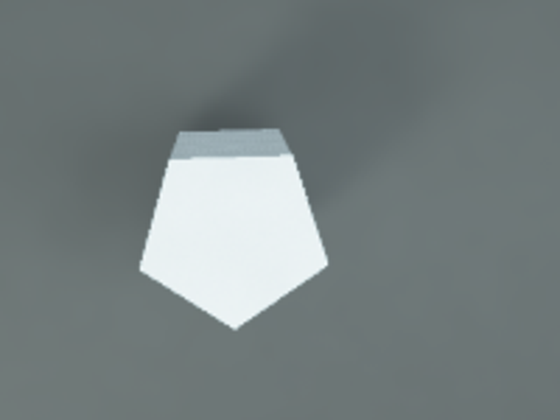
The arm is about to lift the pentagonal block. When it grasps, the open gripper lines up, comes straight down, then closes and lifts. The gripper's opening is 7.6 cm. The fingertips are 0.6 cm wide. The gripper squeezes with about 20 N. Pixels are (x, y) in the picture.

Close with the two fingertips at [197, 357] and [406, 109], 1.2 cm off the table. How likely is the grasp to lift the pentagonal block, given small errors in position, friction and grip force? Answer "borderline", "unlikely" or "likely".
borderline
